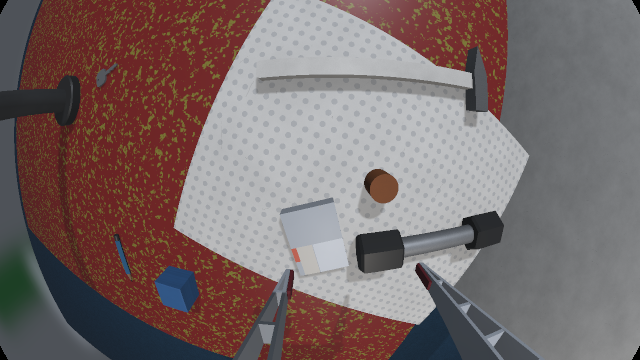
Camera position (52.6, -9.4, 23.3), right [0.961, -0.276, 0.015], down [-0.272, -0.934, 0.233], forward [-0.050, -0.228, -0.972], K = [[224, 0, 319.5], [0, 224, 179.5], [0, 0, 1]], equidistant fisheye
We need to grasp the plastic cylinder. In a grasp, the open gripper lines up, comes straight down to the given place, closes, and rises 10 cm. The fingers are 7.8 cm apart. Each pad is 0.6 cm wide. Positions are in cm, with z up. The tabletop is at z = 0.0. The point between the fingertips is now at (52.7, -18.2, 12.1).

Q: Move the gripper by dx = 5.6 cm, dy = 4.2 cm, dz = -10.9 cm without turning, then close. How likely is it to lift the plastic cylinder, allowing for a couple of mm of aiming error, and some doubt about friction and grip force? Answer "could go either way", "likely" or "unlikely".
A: unlikely

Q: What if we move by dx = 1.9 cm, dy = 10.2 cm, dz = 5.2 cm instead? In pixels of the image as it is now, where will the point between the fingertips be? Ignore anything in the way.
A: (372, 62)

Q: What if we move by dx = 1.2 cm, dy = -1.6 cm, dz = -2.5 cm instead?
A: (372, 264)
